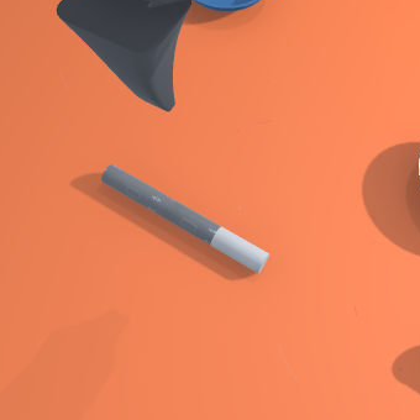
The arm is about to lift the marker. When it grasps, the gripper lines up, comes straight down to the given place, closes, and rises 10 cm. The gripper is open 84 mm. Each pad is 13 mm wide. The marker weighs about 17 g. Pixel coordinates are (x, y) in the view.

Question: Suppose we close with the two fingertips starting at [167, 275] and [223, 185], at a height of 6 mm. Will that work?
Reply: Yes
